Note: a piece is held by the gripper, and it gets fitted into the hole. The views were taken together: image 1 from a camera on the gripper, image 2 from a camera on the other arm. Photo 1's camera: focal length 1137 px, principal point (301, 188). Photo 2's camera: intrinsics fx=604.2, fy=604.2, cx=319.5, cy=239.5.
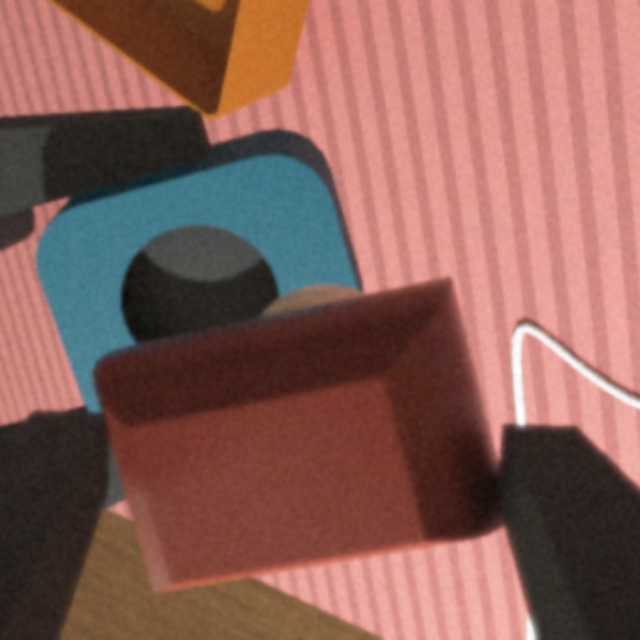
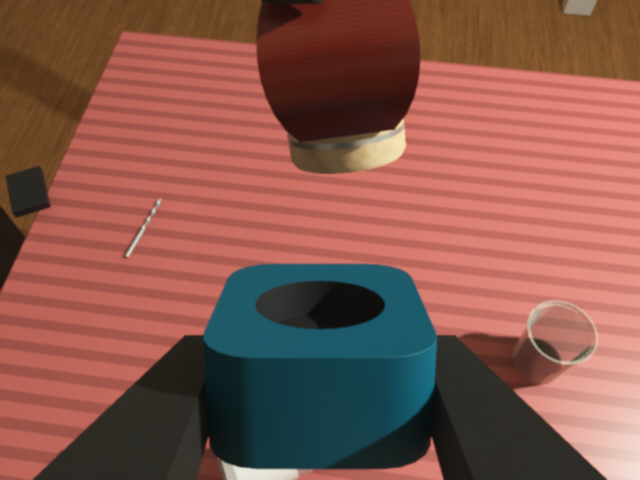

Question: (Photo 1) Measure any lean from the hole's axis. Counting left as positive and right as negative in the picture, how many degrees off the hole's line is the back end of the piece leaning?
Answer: 10°
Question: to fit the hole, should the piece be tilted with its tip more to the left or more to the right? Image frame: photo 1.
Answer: left
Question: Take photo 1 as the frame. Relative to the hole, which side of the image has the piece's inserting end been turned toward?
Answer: Right
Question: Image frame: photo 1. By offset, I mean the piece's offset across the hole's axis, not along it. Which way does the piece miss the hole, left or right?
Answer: right
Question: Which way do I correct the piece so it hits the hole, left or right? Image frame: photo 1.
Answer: left
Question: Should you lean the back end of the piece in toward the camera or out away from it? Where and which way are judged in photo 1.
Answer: away
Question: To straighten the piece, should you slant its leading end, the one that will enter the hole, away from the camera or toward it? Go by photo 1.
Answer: toward
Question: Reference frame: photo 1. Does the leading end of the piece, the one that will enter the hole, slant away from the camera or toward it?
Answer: away
